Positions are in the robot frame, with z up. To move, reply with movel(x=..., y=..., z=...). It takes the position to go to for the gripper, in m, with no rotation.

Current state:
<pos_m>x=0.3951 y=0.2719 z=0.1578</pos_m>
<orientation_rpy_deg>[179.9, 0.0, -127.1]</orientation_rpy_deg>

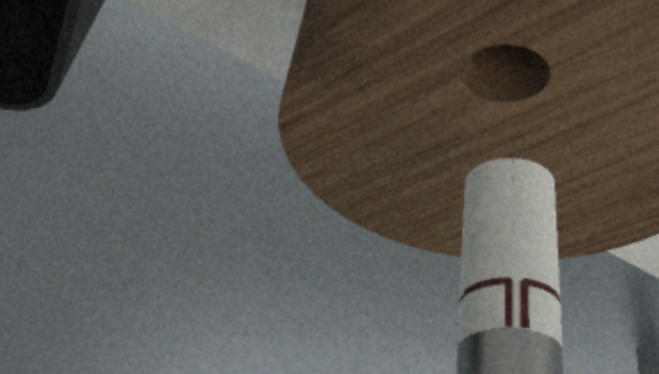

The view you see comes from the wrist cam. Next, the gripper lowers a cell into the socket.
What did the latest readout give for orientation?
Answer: [179.9, 0.0, -127.1]
